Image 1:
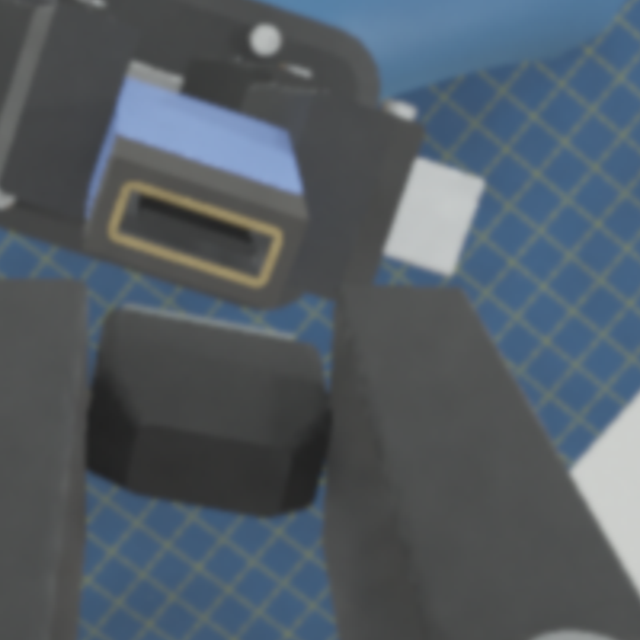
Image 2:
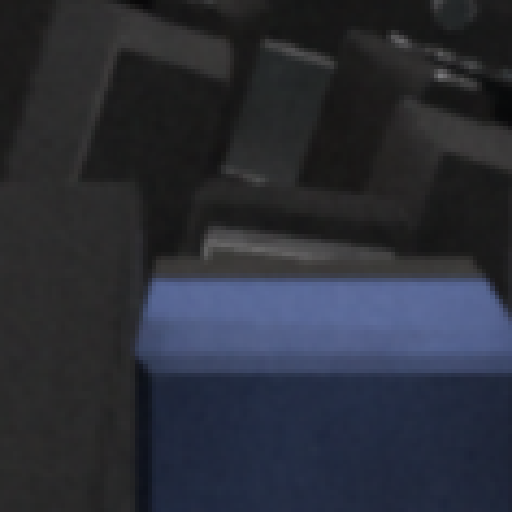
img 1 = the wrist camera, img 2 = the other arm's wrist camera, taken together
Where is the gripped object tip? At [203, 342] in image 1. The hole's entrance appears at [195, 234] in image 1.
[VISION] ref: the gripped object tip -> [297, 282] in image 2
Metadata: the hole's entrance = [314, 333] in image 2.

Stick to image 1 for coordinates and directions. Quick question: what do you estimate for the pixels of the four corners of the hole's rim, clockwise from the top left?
[130, 188], [275, 236], [259, 280], [115, 232]

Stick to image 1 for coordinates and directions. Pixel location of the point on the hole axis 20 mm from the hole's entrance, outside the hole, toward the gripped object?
[199, 302]

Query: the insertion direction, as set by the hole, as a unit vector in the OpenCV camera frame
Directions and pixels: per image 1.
[-0.01, -0.33, 0.94]

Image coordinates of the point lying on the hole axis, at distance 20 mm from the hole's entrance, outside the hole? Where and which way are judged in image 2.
[307, 287]

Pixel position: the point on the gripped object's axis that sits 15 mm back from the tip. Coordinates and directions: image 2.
[296, 251]

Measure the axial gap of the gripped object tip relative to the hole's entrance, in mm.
28

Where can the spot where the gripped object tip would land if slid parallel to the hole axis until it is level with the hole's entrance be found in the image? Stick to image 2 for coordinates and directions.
[306, 344]

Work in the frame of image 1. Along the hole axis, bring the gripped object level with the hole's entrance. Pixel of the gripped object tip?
[197, 243]

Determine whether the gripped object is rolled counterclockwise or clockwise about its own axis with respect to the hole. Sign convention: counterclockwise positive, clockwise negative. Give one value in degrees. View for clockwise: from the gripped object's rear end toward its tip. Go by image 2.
7.9

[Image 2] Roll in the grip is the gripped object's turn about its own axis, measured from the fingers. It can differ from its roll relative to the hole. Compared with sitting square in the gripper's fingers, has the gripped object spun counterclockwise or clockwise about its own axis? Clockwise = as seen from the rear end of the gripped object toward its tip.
clockwise

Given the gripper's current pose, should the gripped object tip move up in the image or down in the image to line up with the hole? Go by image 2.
up

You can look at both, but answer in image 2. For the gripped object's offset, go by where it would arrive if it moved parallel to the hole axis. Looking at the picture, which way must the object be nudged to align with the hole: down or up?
Up

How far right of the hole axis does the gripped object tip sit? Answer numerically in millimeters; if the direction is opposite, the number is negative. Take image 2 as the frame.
0

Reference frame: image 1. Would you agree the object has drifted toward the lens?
No

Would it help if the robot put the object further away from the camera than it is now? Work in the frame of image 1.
No
